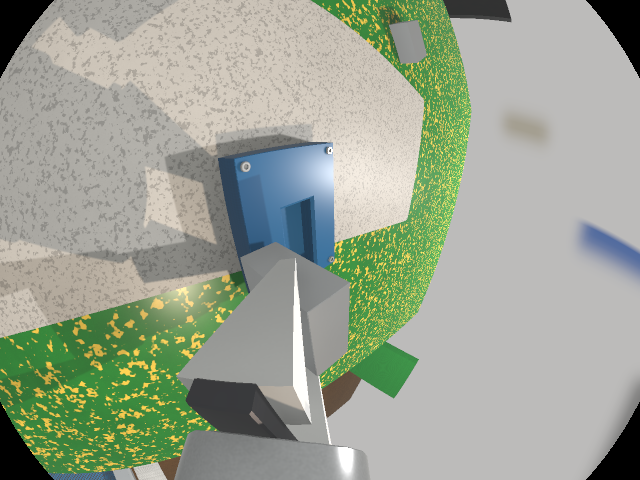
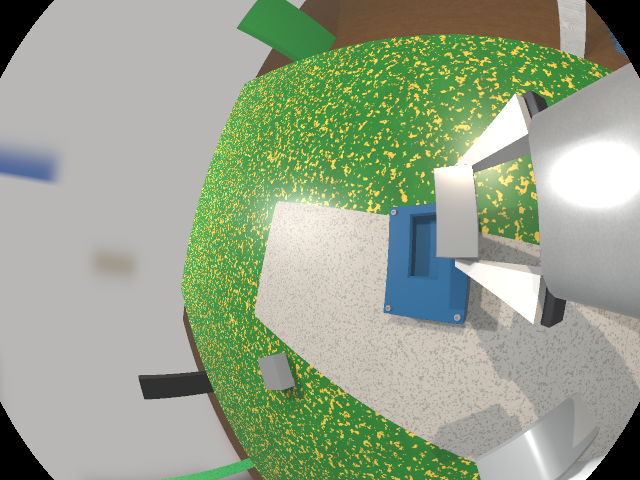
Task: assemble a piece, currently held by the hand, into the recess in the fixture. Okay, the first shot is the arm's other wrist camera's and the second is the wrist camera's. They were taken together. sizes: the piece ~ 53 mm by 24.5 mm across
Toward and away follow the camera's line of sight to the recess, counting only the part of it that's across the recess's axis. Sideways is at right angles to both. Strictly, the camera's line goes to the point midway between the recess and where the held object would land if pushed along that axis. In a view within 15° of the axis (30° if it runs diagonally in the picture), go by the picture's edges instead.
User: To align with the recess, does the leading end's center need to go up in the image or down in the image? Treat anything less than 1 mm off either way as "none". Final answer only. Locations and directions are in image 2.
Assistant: Down

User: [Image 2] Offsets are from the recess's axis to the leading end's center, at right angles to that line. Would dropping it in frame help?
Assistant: Yes

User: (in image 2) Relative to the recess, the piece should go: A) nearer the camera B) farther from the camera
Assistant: B

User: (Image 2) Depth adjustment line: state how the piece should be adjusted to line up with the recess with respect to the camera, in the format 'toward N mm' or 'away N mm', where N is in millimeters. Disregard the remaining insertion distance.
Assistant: away 22.4 mm

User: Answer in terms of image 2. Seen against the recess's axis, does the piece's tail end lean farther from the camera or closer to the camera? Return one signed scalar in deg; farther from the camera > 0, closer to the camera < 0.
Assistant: -4

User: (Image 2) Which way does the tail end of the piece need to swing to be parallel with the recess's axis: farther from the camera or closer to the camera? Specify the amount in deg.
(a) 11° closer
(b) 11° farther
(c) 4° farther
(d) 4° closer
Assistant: c
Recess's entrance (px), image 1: (301, 240)
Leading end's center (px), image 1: (266, 284)
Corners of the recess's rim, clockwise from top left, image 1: (282, 209), (312, 198), (315, 263), (291, 278)
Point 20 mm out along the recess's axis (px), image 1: (322, 249)
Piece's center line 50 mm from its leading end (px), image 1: (319, 327)
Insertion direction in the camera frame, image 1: [-0.73, -0.31, 0.61]
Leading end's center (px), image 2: (464, 225)
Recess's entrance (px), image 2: (424, 245)
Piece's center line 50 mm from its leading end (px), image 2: (457, 212)
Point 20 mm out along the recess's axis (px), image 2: (416, 243)
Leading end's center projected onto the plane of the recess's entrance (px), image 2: (464, 226)
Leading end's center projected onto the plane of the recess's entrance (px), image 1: (262, 282)

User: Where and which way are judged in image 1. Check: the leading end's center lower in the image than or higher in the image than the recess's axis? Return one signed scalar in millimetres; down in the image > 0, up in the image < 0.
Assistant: 37.8

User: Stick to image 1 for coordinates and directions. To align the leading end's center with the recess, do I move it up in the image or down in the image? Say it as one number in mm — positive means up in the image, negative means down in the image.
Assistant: 37.8
